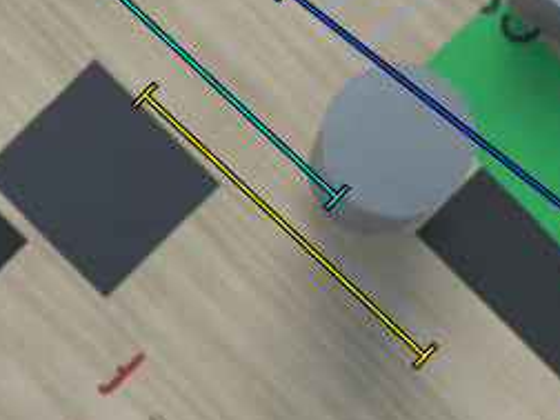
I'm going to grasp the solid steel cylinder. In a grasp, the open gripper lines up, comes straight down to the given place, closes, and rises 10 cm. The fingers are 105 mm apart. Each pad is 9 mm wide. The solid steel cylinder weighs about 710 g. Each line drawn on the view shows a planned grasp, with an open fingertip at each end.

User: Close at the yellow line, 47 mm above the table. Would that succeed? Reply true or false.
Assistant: false
